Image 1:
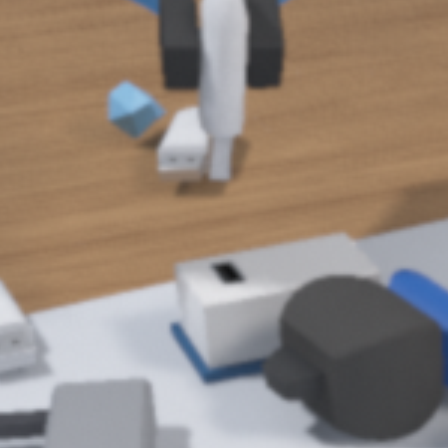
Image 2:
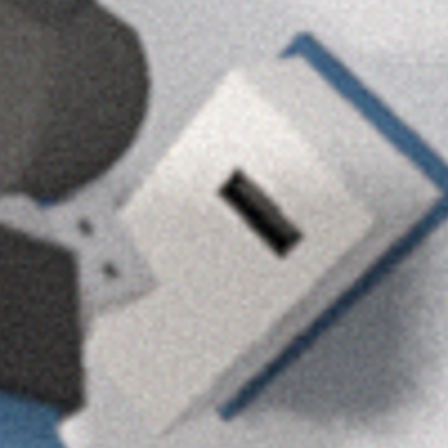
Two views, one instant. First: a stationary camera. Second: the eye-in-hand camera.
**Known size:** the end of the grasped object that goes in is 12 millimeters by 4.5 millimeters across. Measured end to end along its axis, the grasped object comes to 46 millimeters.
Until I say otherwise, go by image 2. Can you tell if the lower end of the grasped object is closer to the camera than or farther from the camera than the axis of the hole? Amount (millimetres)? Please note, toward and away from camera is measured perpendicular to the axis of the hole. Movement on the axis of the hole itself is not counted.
0 mm
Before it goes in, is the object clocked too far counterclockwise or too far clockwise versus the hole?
clockwise
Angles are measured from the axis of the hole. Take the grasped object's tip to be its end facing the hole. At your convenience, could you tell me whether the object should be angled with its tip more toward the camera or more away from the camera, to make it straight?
Away
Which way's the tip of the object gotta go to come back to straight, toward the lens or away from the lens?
Away
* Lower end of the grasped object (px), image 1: (217,170)
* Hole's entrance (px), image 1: (228,273)
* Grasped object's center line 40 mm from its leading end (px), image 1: (224,11)
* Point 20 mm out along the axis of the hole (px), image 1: (220,199)
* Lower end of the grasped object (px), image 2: (122,246)
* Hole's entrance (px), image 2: (259,213)
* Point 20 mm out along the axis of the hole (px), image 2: (171,244)
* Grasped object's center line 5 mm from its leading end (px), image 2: (90,257)
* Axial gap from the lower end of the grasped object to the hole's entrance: 28 mm
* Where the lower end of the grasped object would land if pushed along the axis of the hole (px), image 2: (252,202)
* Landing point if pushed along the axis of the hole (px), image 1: (228,275)
